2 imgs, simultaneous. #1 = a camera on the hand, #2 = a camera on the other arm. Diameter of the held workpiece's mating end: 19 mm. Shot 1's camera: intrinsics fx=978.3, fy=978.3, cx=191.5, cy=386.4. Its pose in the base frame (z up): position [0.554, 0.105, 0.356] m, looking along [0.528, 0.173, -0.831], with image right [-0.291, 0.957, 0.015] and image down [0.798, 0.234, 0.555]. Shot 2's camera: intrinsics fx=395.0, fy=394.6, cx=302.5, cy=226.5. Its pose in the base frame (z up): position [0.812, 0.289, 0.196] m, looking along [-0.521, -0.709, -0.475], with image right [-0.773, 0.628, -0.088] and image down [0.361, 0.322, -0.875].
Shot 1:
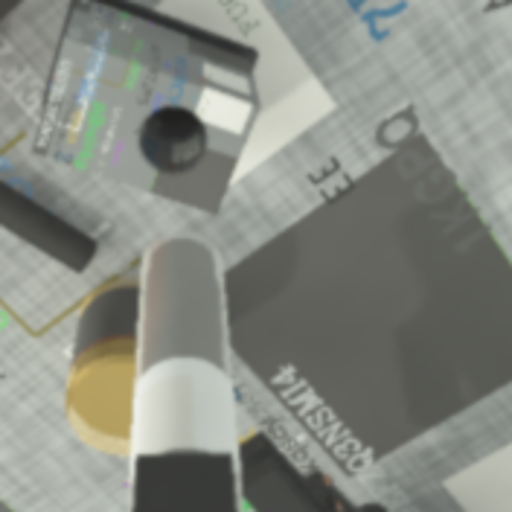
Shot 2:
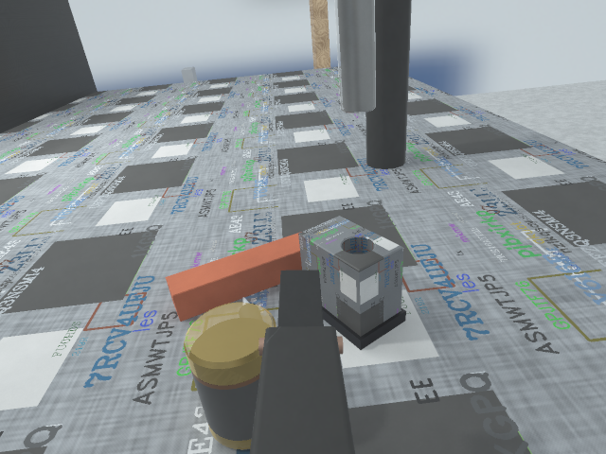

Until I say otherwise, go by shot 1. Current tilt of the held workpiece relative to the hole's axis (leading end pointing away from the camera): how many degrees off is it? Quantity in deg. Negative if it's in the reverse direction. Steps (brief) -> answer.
If it were straight, the held workpiece would be seen about 27° from end-on
It's seen about 29° from end-on
Its back end leans 29 - 27 = 2° farther from the camera, so its leading end points closer to the camera
Answer: -2

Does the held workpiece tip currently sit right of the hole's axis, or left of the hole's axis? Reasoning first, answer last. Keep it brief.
Leading end at [182, 265], hole at [173, 140]
Gap along the axis ≈ 86.2 mm
Pushed straight in, it lands at [180, 139]
Its miss has a component of 6.8 px right
Scale that way ≈ 3.23 px/mm
Offset = 6.8 / 3.23 = 2.1 mm
Answer: Right
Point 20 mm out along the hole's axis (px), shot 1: [173, 164]
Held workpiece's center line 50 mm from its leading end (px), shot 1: [184, 388]
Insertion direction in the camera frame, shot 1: [-0.01, -0.56, 0.83]
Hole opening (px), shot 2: [357, 244]
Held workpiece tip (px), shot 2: [358, 109]
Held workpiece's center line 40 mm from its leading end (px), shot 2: [355, 26]
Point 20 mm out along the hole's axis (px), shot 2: [357, 217]
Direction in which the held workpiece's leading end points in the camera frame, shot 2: [0.10, 0.86, 0.50]
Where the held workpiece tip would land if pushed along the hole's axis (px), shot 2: [361, 245]

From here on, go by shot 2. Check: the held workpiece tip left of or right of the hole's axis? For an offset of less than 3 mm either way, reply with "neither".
neither

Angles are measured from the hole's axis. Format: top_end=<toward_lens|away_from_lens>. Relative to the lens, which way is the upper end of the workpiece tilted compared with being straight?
top_end=toward_lens

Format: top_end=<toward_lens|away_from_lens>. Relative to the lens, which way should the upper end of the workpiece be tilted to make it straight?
top_end=away_from_lens
